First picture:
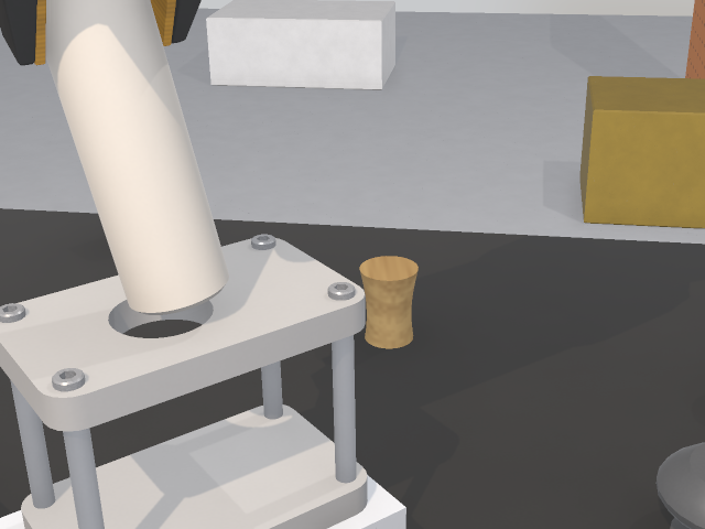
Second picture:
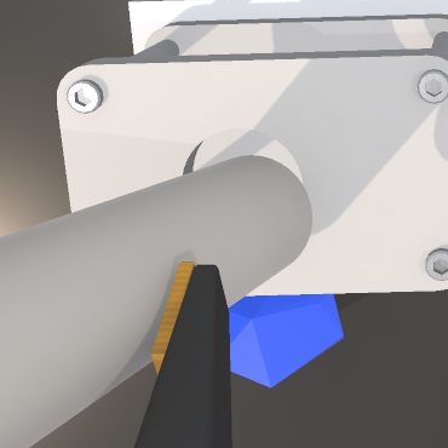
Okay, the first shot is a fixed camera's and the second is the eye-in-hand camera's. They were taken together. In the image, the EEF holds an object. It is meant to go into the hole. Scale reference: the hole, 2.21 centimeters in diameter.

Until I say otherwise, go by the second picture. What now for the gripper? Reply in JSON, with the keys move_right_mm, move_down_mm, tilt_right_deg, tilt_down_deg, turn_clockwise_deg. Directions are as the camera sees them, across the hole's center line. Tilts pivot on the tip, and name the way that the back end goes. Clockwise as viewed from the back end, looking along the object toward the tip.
{"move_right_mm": -3.4, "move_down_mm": -3.5, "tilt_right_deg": 8, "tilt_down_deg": 8, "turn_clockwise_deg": 0}

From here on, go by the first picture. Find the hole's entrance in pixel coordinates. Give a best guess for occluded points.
(161, 313)

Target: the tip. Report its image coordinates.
(180, 293)

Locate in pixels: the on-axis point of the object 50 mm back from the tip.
(107, 60)

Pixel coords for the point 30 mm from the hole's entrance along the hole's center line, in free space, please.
(146, 179)

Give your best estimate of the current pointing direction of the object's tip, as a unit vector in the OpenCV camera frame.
[0.21, 0.90, 0.38]

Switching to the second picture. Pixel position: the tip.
(256, 214)

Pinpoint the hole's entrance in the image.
(242, 187)

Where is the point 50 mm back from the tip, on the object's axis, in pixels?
(116, 285)

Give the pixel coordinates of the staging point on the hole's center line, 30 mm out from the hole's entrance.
(198, 244)

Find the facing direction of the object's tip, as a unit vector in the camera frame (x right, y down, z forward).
[0.15, -0.11, 0.98]

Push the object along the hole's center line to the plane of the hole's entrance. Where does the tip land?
(262, 205)

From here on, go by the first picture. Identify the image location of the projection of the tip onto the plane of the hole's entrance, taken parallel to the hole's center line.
(182, 315)
